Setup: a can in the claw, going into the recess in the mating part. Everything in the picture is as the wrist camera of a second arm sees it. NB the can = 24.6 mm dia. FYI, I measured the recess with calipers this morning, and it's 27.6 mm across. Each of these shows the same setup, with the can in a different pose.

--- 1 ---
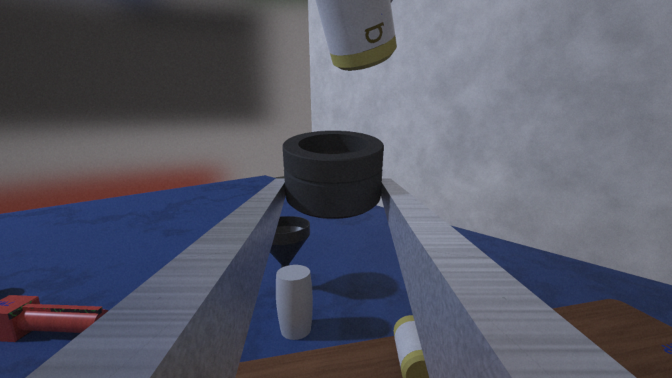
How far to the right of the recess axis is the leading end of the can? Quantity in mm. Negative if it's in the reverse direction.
11.8

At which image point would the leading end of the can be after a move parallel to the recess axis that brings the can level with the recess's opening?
(362, 137)

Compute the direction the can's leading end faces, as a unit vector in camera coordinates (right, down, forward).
[0.26, 0.76, 0.60]

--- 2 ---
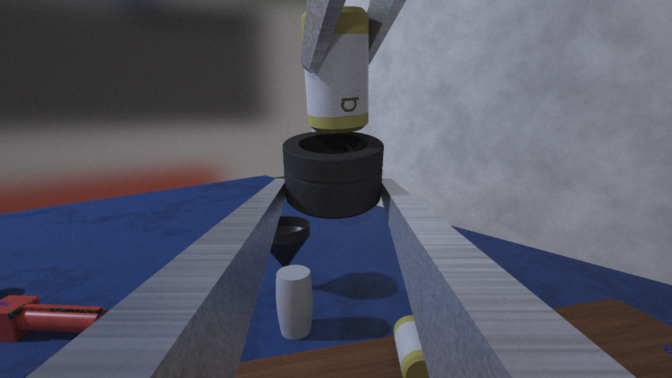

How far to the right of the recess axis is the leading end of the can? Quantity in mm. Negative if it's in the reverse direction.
2.1

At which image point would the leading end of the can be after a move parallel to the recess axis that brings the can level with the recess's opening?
(338, 137)

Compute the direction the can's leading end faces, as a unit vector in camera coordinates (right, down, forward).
[0.04, 0.92, 0.38]

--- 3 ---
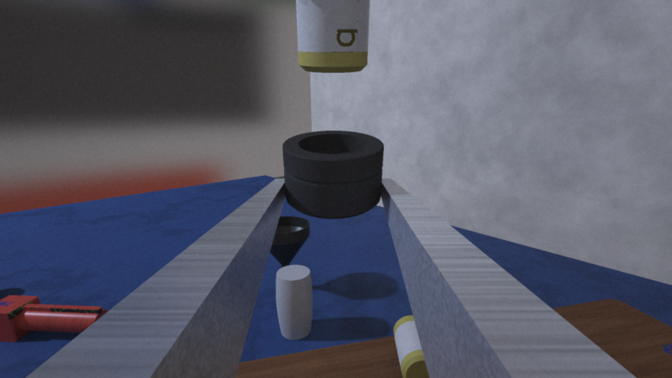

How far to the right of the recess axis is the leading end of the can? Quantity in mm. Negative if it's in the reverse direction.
0.0

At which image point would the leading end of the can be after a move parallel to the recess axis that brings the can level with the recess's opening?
(333, 143)

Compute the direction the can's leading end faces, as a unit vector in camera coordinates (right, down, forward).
[0.00, 0.91, 0.42]

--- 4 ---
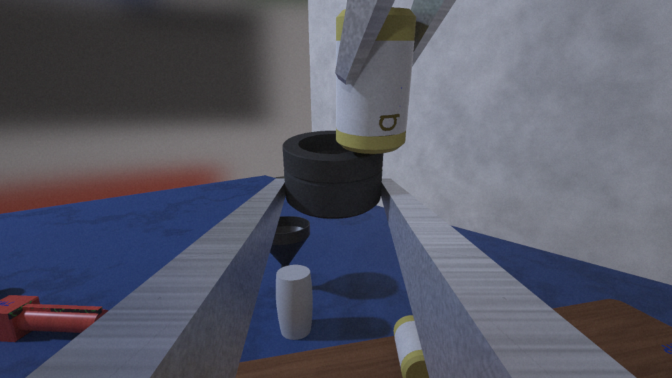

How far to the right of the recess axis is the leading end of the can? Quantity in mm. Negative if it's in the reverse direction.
14.0

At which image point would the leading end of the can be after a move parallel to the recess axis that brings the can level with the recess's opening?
(369, 152)

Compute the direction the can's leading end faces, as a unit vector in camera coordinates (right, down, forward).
[0.00, 0.91, 0.41]

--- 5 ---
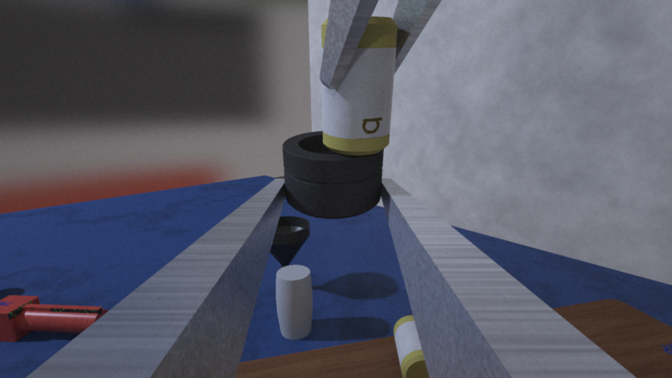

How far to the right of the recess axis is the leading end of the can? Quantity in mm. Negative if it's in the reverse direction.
8.7

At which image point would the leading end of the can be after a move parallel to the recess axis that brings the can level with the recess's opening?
(355, 148)

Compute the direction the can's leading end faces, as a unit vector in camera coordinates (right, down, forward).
[0.00, 0.91, 0.42]

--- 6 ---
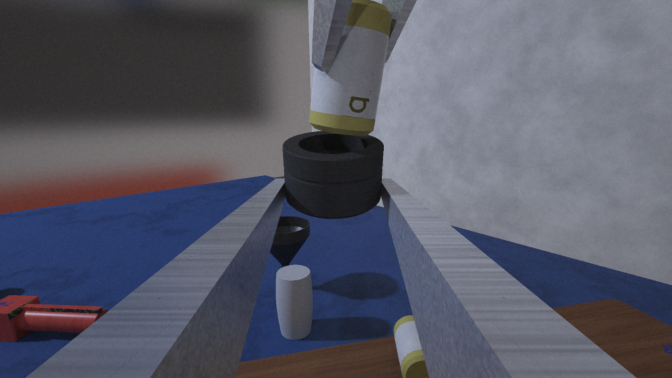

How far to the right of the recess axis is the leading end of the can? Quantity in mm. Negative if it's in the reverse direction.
2.9

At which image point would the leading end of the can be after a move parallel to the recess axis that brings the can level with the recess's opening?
(340, 145)

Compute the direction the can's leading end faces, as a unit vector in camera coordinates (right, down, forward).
[-0.13, 0.95, 0.28]

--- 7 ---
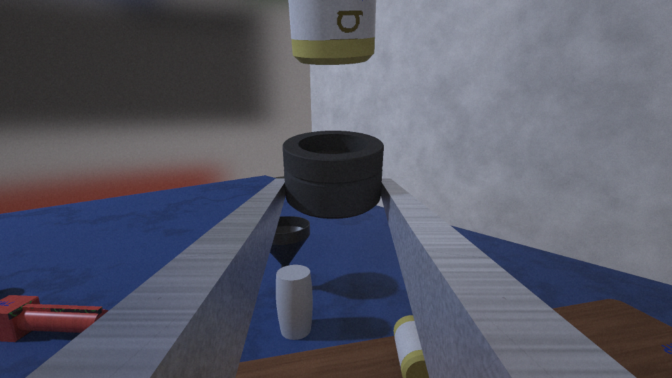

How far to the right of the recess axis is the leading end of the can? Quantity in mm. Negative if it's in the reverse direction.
0.2

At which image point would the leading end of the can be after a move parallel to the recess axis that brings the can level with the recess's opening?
(333, 158)

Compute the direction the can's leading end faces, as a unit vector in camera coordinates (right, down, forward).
[0.02, 0.89, 0.46]

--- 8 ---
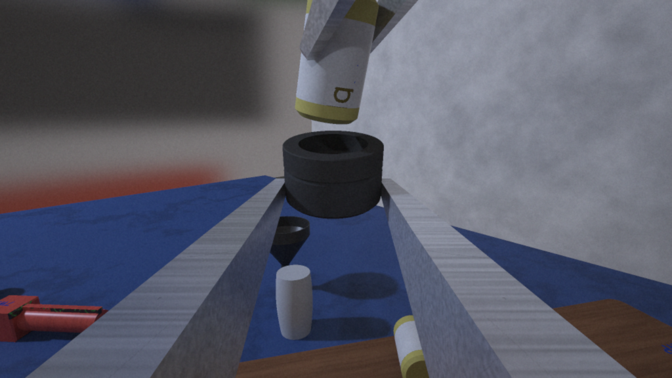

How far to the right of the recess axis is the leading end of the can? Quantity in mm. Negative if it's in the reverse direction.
-2.9

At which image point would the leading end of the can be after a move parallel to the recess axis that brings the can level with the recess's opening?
(325, 141)

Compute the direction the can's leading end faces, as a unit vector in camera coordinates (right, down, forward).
[-0.16, 0.91, 0.38]
